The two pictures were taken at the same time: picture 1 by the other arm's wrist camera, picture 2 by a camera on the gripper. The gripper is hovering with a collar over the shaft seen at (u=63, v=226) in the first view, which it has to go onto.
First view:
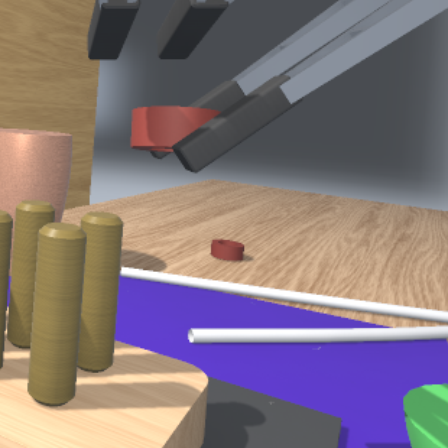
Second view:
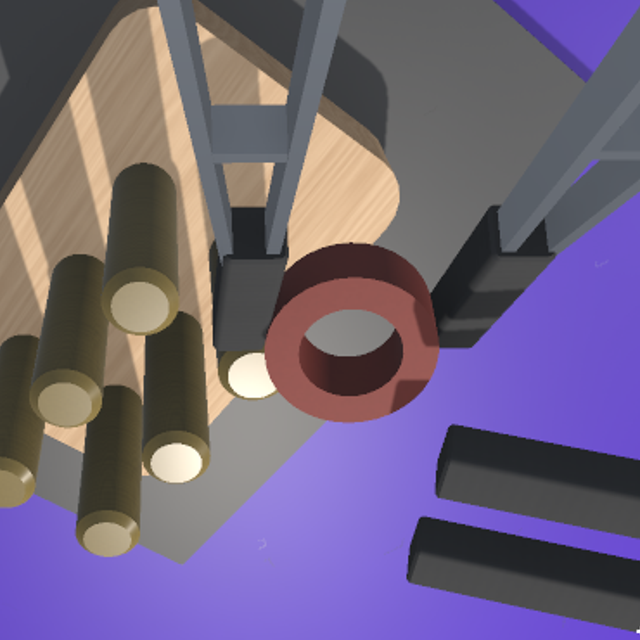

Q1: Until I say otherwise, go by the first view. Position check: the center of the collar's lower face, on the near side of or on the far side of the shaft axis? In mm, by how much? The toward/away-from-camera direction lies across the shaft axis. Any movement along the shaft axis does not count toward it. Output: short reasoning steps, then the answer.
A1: The first view: leading end at [175, 150], shaft at [63, 226]
The second view: leading end at [348, 315], shaft at [255, 376]
Let g be the gap along the axis, d the offset away from the first view's camera, and s the offset to the right in the first view
s ≈ 32.1 mm
In the first view it looks 24.7 mm out along the axis: 0.98 g + 0.21 d - 0.02 s = 24.7
In the second view it looks 16.2 mm across the axis (right is positive): -0.94 d + 0.35 s = 16.2
Solving: g = 27.0 mm, d = -5.3 mm
=> near side, 5.3 mm
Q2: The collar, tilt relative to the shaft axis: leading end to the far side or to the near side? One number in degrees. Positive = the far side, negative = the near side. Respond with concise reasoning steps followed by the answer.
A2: If it were straight, the collar would be seen about 86° from end-on
It's seen about 93° from end-on
Its back end leans 93 - 86 = 7° to the far side, so its leading end points to the near side
=> -7
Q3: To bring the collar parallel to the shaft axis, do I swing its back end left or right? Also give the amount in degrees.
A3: right, 1 degree
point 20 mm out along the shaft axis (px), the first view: [67, 163]
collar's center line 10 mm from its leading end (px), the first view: [176, 117]
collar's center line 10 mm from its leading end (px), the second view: [350, 349]
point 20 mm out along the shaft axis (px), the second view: [263, 436]
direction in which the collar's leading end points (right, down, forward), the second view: [0.11, -0.62, 0.78]
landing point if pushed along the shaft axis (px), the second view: [326, 239]
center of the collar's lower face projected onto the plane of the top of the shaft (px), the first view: [168, 241]
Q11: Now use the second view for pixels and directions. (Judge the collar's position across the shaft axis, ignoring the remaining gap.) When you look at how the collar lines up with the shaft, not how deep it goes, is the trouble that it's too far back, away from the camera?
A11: No
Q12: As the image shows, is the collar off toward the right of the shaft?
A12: Yes
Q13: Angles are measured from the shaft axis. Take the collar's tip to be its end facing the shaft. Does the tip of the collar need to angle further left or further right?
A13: Further left
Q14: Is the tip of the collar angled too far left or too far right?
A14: Too far right
